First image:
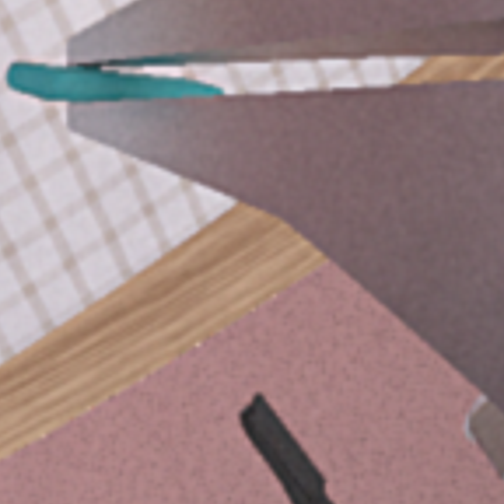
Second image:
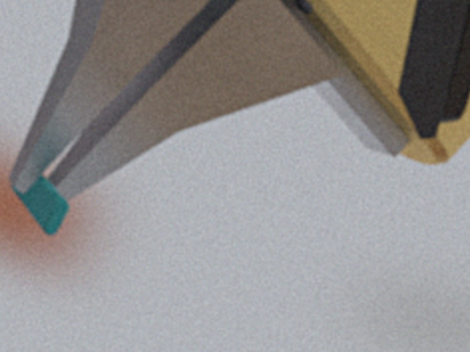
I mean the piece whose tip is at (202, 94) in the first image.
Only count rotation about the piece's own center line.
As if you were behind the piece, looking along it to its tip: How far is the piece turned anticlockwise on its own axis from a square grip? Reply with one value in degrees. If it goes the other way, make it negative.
-15

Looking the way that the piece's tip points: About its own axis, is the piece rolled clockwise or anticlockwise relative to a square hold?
Clockwise

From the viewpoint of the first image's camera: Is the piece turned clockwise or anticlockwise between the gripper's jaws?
Clockwise

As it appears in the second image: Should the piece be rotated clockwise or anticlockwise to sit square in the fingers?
Clockwise
